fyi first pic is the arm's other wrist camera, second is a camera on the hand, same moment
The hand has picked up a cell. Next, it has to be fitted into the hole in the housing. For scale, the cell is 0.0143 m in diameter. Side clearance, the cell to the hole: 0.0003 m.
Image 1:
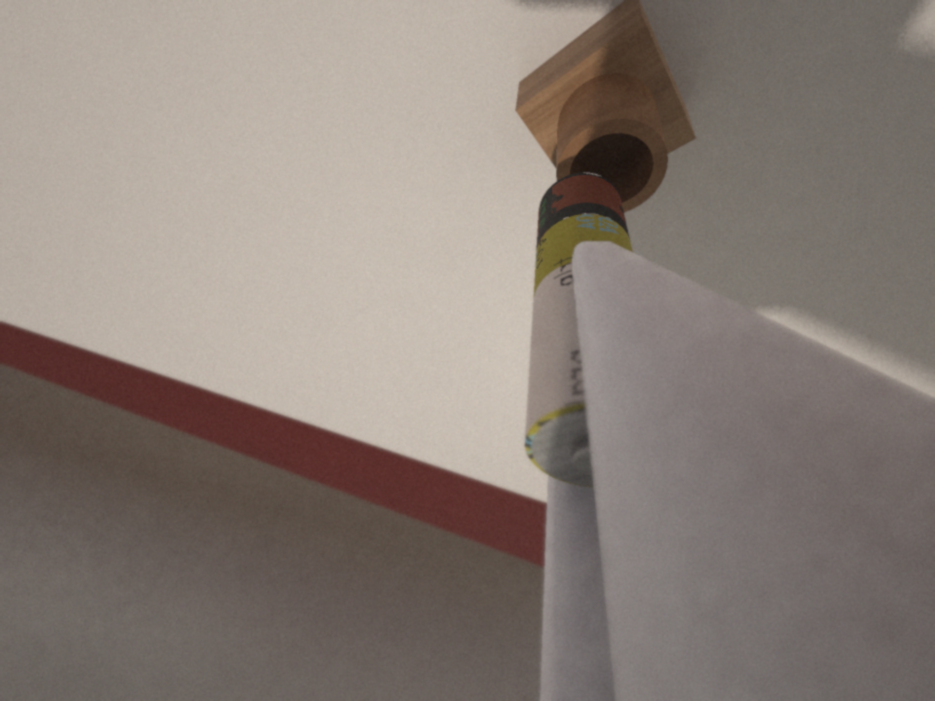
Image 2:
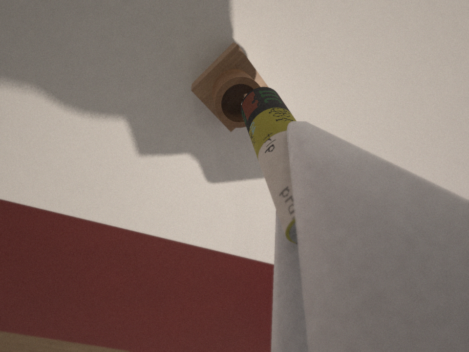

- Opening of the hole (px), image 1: (610, 172)
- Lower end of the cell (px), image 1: (579, 211)
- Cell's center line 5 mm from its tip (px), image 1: (580, 225)
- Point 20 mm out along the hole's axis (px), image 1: (617, 244)
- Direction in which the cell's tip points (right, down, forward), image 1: [0.14, -0.69, 0.71]
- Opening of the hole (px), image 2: (240, 103)
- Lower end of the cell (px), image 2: (260, 106)
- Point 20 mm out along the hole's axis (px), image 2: (250, 122)
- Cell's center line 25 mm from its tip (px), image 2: (282, 149)
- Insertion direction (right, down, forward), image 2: [-0.14, -0.55, 0.82]
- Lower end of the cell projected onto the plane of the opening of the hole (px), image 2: (254, 98)
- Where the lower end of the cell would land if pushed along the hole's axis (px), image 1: (578, 178)

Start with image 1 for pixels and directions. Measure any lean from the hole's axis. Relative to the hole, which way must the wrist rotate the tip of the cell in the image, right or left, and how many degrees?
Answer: Right, 1.9 degrees

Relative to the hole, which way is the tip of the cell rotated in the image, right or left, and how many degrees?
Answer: Left, 1.9 degrees

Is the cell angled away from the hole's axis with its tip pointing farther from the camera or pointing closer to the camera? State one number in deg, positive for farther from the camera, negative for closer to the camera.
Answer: 9.8

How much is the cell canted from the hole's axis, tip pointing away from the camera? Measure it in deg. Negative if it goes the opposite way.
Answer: 9.8
